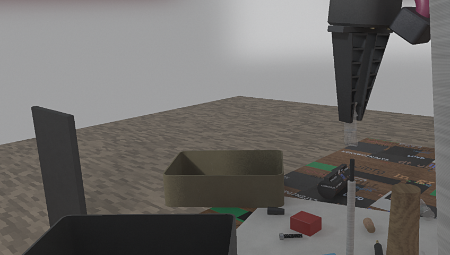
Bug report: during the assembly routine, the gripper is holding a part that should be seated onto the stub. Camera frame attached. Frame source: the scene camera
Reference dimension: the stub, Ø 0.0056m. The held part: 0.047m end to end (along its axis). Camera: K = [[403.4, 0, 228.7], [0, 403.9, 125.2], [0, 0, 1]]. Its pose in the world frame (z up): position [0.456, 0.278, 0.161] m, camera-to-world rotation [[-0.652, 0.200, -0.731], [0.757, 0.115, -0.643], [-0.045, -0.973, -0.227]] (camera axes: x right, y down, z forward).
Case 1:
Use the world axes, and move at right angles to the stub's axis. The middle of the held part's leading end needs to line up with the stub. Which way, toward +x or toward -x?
-x
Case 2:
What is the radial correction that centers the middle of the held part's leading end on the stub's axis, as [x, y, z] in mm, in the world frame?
[-15.4, -4.9, 0.0]
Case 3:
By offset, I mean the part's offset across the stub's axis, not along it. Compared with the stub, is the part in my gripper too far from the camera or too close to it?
It's too close to the camera.
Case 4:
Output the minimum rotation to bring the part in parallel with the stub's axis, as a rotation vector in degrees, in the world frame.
[-3, 0, 0]
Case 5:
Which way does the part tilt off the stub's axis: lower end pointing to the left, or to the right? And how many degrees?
3.0 degrees right
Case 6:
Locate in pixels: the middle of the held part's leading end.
(351, 144)
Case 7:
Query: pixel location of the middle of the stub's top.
(352, 159)
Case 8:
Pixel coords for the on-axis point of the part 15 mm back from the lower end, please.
(350, 131)
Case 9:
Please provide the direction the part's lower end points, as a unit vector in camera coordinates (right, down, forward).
[0.09, 0.98, 0.19]
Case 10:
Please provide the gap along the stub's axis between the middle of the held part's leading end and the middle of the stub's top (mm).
21.9
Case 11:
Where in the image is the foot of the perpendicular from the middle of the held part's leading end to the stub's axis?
(352, 140)
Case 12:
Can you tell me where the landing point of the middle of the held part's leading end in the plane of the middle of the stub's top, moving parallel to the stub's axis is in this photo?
(350, 163)
